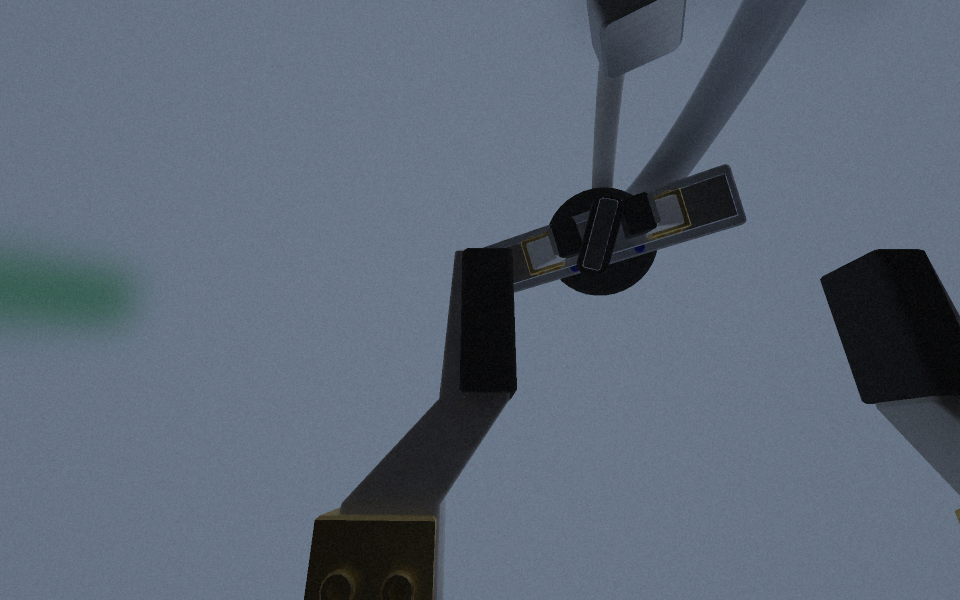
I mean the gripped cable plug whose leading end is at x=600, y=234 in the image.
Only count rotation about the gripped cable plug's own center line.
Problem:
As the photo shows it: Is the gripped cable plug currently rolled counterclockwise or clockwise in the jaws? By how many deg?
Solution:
Clockwise, 30.7°

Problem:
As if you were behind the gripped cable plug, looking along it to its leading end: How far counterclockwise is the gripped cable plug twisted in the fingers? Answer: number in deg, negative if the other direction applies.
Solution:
30.7

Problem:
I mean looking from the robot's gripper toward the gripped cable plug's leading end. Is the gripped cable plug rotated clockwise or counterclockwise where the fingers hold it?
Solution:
Counterclockwise

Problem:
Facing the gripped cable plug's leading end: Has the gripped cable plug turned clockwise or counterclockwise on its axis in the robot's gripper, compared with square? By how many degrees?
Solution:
Clockwise, 30.7°
